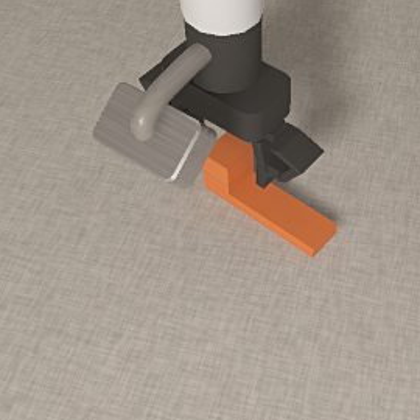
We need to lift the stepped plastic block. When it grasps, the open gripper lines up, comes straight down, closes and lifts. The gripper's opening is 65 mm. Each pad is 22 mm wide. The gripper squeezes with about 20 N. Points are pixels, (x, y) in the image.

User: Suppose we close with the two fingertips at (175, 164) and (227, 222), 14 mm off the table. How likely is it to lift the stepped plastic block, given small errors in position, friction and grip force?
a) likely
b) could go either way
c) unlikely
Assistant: c
